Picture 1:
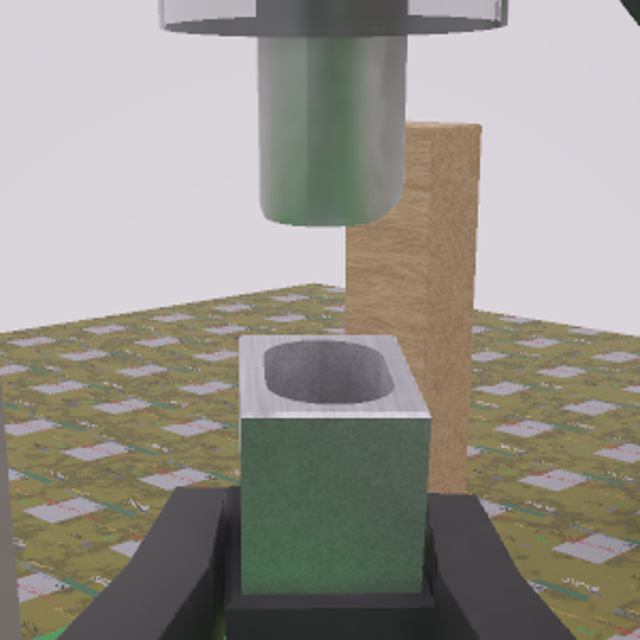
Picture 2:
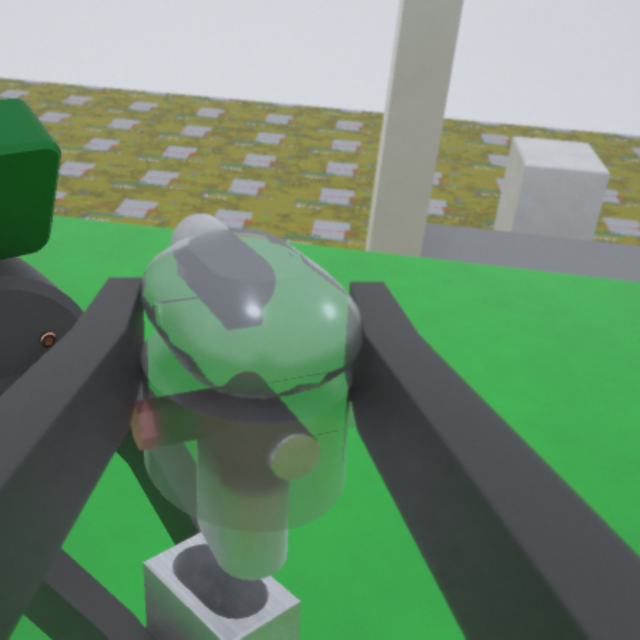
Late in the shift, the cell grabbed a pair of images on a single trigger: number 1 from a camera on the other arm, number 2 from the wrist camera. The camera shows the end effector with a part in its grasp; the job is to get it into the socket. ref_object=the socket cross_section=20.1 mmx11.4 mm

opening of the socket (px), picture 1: [326, 369]
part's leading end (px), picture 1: [334, 206]
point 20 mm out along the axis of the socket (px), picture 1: [332, 143]
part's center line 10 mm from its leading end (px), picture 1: [334, 93]
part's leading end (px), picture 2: [240, 540]
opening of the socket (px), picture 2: [219, 579]
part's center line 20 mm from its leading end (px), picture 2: [242, 434]
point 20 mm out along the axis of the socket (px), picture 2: [218, 485]
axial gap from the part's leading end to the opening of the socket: 0.0135 m
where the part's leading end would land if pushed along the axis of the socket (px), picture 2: [240, 604]
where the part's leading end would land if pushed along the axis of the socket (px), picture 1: [330, 349]

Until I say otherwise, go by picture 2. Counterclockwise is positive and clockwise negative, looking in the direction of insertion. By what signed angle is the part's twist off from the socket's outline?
-18°

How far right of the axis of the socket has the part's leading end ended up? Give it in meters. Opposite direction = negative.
0.0036

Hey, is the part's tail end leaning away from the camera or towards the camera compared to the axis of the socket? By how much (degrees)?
1 degree away

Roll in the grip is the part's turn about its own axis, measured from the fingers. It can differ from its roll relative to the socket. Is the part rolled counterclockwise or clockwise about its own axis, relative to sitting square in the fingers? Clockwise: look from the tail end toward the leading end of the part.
counterclockwise

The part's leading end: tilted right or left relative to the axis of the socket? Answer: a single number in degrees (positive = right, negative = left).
-1

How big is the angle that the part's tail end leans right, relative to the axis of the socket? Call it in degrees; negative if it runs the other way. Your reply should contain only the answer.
1

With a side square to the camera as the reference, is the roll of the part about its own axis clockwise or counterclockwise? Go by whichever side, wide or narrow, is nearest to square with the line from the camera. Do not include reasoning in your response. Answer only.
counterclockwise

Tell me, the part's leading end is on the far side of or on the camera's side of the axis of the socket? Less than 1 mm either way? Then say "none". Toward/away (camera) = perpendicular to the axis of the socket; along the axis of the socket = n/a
camera's side

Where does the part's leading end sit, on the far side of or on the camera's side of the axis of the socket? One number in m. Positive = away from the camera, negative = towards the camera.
-0.0058
